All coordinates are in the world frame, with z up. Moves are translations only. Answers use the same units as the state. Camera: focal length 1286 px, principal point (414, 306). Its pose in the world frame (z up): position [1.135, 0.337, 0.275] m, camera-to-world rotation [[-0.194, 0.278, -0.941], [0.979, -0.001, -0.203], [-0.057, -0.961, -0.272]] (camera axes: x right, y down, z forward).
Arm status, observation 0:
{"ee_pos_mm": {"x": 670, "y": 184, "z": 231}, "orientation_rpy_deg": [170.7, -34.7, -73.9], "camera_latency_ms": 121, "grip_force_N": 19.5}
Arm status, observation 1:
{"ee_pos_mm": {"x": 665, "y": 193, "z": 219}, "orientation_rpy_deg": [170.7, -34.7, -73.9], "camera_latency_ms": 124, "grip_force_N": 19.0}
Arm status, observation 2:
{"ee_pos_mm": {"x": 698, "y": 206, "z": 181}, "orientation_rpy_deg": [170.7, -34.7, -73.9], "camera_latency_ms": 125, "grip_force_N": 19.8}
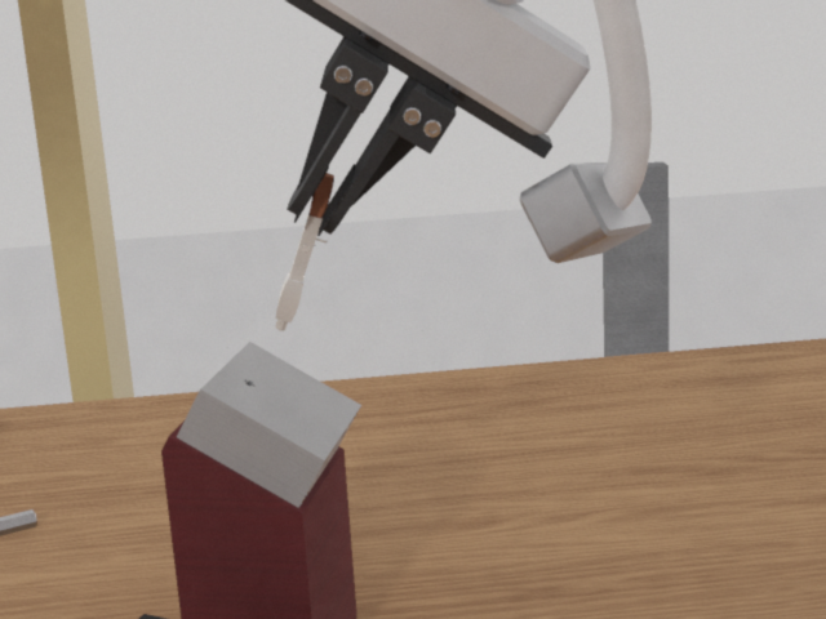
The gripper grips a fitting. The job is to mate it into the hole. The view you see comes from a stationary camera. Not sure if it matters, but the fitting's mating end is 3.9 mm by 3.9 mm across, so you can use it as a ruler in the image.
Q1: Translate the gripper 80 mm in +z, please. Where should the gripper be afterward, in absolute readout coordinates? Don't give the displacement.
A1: {"x": 698, "y": 206, "z": 261}
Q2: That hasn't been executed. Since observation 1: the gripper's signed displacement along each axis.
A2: {"x": 33, "y": 13, "z": -38}
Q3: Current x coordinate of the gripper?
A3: 698
